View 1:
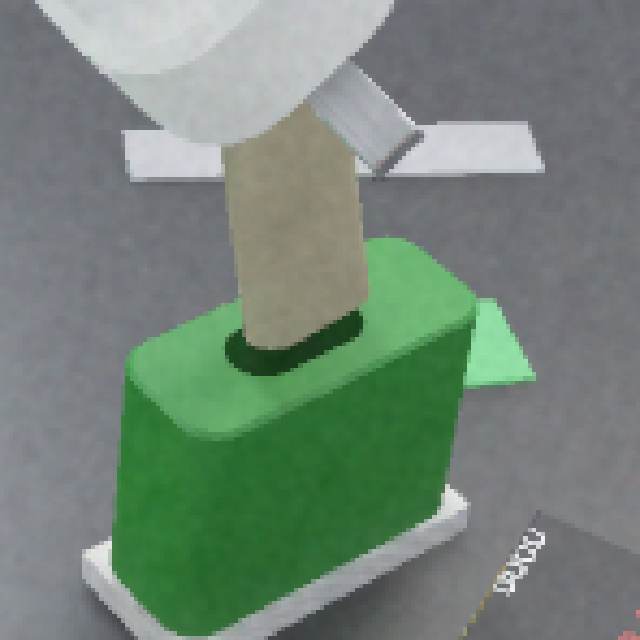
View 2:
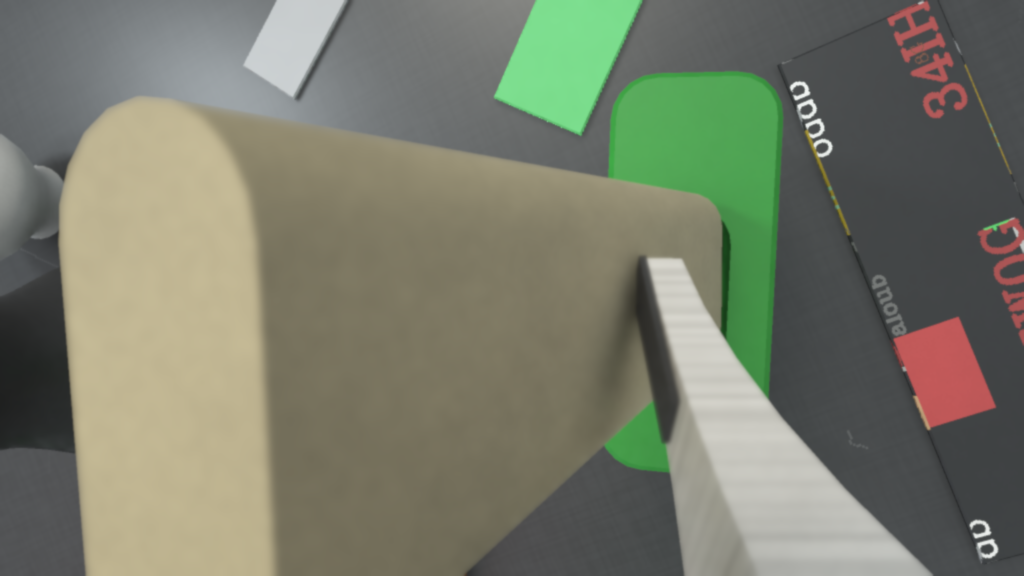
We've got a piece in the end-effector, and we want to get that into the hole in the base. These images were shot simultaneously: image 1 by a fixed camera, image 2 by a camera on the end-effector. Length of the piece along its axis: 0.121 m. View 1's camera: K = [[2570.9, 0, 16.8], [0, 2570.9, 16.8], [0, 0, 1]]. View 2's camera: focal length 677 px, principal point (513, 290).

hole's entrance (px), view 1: (294, 335)
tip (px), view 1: (307, 313)
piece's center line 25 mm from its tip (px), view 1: (296, 220)
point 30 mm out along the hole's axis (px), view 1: (307, 235)
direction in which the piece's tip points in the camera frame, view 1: [0.15, 0.89, 0.43]
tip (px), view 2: (686, 275)
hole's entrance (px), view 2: (687, 291)
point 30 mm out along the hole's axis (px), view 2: (693, 300)
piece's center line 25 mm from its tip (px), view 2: (656, 285)
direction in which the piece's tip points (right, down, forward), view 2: [0.44, -0.09, 0.89]
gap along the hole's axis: 4.5 mm
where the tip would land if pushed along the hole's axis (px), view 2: (685, 274)
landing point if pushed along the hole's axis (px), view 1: (305, 328)
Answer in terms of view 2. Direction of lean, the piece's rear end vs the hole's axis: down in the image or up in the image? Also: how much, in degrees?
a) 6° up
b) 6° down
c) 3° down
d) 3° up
c
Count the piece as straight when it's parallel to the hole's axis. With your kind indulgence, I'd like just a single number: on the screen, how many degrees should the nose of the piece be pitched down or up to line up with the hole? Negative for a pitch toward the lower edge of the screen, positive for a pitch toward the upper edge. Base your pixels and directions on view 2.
-3°
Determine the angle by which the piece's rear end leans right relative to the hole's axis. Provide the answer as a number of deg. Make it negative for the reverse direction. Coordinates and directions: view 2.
-14
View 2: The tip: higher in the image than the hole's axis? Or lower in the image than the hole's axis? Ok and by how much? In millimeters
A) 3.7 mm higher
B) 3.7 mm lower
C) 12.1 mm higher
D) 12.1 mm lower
A
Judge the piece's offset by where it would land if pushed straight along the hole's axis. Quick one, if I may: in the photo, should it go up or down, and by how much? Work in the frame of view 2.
Down, 3.7 mm
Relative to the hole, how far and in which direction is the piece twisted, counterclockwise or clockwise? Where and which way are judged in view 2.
It's twisted 2° counterclockwise.
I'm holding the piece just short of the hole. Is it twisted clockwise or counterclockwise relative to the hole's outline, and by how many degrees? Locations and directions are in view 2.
Counterclockwise, 2 degrees.
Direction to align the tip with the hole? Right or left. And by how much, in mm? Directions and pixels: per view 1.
2.3 mm left
